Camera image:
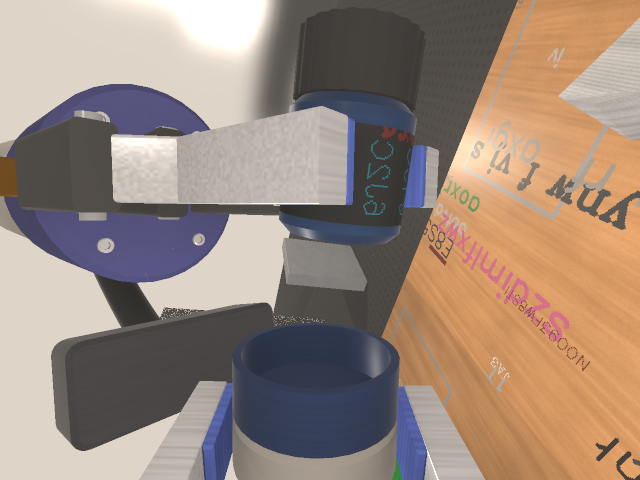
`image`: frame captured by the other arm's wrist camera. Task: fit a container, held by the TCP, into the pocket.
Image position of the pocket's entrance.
x=315, y=349

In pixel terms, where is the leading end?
x=337, y=233

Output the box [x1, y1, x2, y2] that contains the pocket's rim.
[241, 325, 390, 388]

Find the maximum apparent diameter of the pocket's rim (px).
149 px

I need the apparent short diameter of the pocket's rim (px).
63 px

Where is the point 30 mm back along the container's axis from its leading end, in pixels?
x=355, y=81

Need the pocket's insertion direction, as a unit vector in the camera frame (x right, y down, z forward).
[-0.02, 1.00, 0.08]

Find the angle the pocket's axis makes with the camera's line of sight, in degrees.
66.8°

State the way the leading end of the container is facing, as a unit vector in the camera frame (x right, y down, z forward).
[-0.11, 0.98, 0.18]

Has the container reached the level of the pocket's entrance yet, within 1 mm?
no

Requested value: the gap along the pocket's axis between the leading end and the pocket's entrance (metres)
0.0255 m

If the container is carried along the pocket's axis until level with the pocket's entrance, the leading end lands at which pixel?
x=334, y=351

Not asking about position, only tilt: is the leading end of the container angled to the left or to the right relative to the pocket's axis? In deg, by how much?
left, 5.4°

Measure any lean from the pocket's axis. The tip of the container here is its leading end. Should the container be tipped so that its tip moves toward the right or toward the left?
Its tip should move toward the right.

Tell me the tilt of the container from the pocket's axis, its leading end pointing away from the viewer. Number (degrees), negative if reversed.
5.2

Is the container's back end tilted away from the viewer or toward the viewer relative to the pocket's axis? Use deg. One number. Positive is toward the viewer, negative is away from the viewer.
5.2

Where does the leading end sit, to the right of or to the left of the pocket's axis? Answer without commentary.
right

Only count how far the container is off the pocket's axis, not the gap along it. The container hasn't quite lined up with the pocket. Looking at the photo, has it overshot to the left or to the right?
It has overshot to the right.
